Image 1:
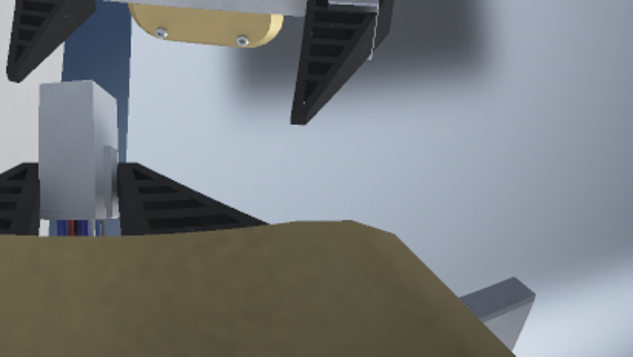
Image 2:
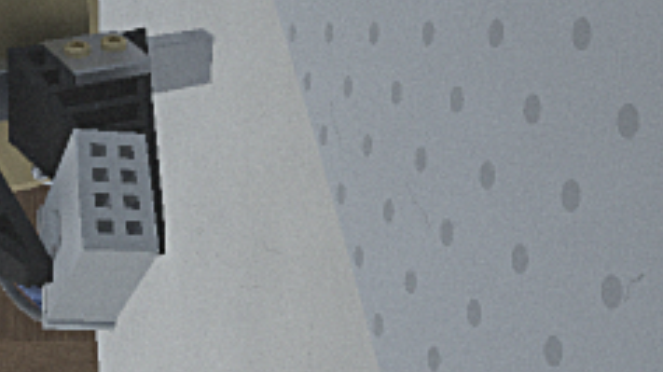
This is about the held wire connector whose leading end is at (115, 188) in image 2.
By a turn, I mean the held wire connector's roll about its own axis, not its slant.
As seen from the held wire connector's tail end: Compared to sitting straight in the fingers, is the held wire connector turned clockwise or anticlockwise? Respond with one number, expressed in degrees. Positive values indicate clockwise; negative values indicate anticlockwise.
-17
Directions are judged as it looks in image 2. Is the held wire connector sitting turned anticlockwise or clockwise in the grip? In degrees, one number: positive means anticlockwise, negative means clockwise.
-17
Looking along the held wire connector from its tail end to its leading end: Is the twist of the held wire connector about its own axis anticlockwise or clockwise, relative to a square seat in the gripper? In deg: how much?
17° anticlockwise
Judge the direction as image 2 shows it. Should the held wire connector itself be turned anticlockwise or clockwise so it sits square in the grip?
Anticlockwise
